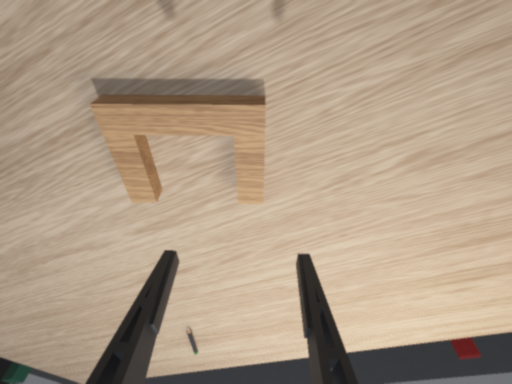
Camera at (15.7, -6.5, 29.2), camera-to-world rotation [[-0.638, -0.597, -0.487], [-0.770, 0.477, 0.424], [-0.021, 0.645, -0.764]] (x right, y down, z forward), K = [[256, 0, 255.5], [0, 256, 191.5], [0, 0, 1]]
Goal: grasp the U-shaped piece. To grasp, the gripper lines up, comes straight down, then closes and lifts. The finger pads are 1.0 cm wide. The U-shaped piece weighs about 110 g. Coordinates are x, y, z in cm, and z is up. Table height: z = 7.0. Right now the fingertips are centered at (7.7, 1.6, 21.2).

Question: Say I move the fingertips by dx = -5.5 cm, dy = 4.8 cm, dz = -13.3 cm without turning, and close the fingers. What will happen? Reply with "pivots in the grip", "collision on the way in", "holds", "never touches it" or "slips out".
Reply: holds

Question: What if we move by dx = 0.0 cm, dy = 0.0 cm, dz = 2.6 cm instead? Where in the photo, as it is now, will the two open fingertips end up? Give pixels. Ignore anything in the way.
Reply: (163, 304) and (302, 308)

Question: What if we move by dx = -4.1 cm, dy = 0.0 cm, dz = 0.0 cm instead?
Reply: (231, 287) and (334, 290)
